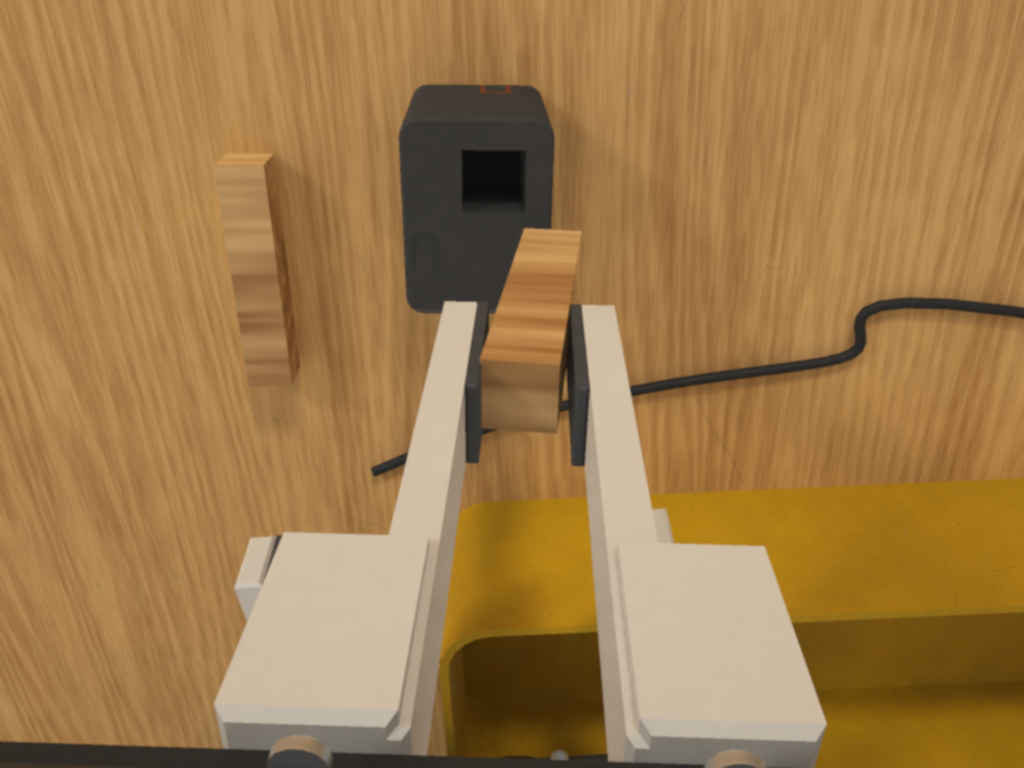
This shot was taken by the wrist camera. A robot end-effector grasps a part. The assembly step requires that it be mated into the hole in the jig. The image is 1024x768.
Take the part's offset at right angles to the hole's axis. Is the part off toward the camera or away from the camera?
away from the camera
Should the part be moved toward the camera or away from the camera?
toward the camera
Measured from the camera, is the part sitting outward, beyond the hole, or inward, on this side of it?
Outward
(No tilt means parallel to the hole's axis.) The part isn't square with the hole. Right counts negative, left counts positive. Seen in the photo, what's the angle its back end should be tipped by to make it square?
-9°
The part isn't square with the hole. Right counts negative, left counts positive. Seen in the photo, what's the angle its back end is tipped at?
9°
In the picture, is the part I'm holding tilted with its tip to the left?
No
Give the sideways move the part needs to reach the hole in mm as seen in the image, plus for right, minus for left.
-10.5 mm
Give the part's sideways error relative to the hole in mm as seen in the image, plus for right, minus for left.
+10.5 mm
